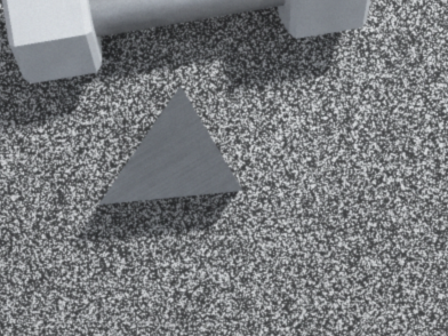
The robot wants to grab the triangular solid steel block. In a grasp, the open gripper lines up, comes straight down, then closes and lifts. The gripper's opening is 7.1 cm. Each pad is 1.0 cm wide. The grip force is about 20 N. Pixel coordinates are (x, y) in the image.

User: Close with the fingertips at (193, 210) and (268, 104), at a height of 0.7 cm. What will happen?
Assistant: It slips out of the fingers as they lift.
